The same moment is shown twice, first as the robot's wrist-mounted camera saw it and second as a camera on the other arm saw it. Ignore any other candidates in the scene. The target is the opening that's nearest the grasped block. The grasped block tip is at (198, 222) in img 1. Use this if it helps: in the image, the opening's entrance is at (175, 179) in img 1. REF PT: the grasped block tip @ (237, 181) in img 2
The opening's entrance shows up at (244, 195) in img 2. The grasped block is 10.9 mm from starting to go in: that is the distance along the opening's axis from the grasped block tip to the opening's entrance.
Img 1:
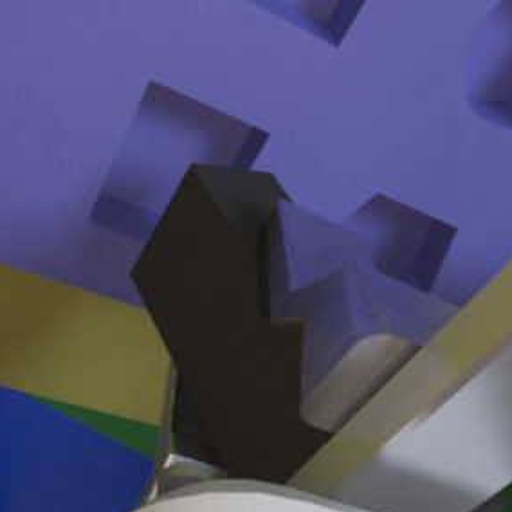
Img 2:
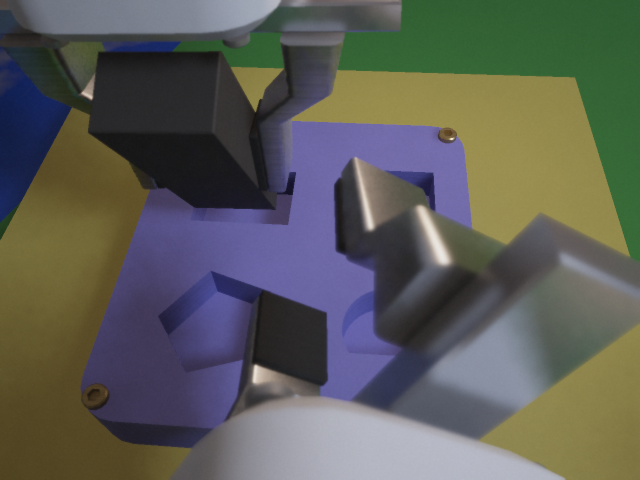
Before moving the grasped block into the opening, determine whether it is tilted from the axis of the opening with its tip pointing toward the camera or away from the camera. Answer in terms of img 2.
away
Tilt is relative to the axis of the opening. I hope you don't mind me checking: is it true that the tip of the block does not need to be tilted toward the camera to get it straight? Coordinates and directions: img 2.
No
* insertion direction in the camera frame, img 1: [-0.08, -0.64, 0.76]
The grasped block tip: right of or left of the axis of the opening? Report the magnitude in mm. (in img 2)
left, 1 mm
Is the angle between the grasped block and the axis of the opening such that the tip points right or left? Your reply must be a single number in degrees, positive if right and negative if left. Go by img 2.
11
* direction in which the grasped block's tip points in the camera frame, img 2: [0.10, 0.18, 0.98]
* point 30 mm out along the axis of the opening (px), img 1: (174, 286)
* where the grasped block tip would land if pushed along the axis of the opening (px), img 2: (242, 205)
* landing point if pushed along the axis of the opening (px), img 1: (197, 188)
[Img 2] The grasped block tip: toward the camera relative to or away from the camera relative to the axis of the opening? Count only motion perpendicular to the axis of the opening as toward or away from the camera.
toward
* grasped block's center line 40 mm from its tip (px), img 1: (316, 420)
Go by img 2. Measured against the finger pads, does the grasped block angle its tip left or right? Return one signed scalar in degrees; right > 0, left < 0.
0
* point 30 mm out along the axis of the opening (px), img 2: (230, 123)
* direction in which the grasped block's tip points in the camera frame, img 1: [-0.46, -0.74, 0.49]
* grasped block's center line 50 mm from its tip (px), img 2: (177, 116)
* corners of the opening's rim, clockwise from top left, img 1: (149, 79), (270, 133), (196, 260), (86, 221)
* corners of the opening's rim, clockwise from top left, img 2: (205, 168), (296, 172), (288, 225), (190, 220)
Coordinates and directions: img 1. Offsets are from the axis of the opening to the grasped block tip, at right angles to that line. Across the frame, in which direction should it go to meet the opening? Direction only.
left
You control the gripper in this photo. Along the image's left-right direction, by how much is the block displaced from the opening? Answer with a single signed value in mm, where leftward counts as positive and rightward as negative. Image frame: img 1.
-4 mm
